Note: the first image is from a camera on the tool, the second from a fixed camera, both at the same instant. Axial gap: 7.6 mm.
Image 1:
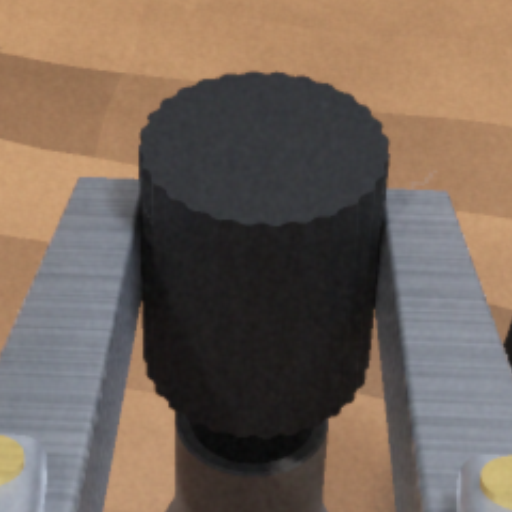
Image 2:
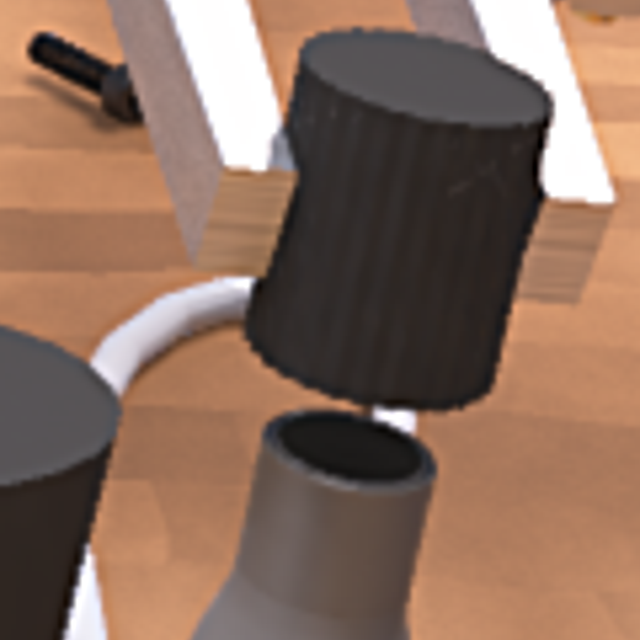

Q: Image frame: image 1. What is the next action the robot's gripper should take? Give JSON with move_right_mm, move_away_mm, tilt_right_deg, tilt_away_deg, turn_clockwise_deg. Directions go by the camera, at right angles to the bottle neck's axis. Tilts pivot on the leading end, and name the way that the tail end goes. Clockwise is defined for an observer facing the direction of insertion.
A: {"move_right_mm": -0.2, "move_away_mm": 0.0, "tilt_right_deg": 0, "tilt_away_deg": 0, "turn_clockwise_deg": 0}
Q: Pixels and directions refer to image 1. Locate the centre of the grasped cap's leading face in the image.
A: (256,352)
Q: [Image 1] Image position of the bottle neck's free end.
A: (251,415)
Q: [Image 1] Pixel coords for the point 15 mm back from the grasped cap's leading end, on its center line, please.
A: (261,216)
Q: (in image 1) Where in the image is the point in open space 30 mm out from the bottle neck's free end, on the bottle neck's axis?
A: (262,142)
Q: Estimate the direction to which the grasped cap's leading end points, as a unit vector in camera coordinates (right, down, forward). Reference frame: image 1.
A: [-0.02, 0.79, 0.61]
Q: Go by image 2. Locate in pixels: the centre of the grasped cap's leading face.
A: (368,354)
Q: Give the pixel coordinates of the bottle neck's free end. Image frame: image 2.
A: (350,447)
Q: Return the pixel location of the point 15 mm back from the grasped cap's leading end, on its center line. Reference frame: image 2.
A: (408,167)
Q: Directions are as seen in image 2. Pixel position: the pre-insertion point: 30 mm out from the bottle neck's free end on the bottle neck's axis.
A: (431,73)
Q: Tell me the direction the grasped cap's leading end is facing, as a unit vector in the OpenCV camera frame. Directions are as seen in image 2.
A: [-0.18, 0.95, 0.27]
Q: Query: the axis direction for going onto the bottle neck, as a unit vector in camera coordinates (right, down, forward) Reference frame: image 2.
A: [-0.18, 0.95, 0.27]
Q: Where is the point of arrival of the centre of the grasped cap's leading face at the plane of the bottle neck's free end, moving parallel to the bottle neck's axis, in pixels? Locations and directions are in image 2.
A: (348,447)
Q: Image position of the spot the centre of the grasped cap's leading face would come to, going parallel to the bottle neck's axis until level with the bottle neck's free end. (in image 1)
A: (253,415)
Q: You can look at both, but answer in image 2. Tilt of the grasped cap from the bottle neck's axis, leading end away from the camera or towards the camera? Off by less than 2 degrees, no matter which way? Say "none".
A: none
